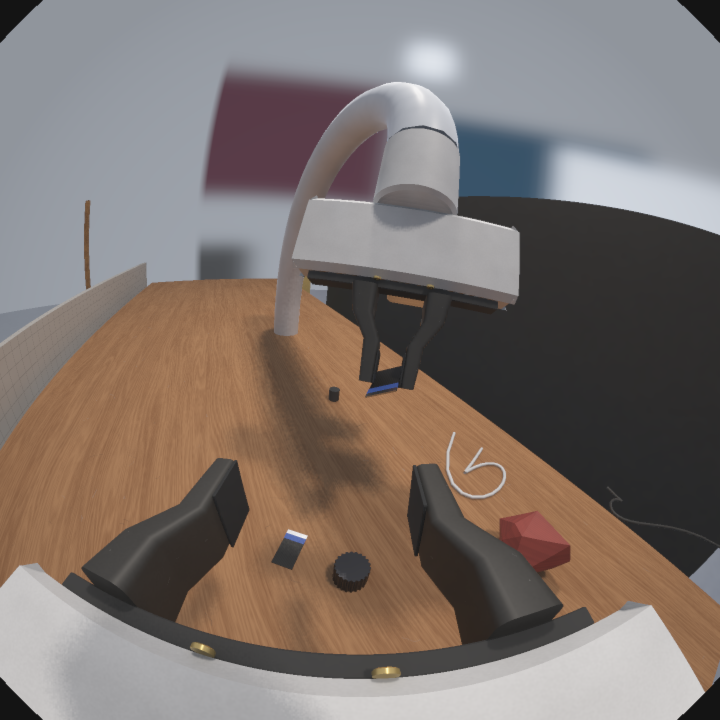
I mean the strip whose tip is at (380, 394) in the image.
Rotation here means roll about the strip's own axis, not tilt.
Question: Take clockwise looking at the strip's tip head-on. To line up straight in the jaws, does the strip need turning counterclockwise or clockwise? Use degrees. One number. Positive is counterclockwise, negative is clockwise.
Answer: -26.6
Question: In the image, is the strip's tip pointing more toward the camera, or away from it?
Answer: toward
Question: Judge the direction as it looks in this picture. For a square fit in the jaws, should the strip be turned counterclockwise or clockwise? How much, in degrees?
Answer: 26.6° clockwise
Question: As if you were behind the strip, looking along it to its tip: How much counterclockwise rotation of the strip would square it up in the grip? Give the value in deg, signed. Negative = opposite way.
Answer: 26.6
